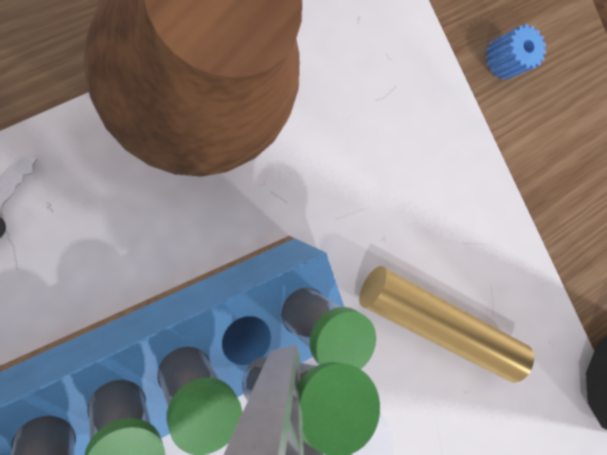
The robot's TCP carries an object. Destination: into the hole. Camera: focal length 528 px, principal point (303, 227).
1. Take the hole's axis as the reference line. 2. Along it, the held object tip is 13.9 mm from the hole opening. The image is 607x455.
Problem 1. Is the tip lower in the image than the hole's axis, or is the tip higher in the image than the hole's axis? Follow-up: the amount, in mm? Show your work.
Tip at (266, 382), hole at (246, 340)
Gap along the axis ≈ 13.9 mm
Pushed straight in, it lands at (255, 368)
Its miss has a component of 29.5 px down in the image
Scale that way ≈ 2.23 px/mm
Offset = 29.5 / 2.23 = 13.2 mm
=> 13.2 mm lower
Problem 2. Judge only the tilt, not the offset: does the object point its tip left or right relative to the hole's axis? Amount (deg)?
1° right
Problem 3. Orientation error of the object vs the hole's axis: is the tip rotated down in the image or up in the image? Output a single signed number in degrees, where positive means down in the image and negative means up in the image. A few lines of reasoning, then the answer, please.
Tip at (266, 382)
50 mm back along its center line: (311, 398)
If it were straight, that would be at (316, 448)
The difference has a component of 46.4 px up in the image
At about 2.91 px/mm, that's 46.4 / 2.91 = 15.9 mm
Its back end leans asin(15.9 / 50) = 19° that way, so its tip points down in the image
=> 19
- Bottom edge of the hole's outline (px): (247, 364)
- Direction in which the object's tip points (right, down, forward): [-0.35, 0.17, 0.92]
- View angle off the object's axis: 18°
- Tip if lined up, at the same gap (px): (257, 352)
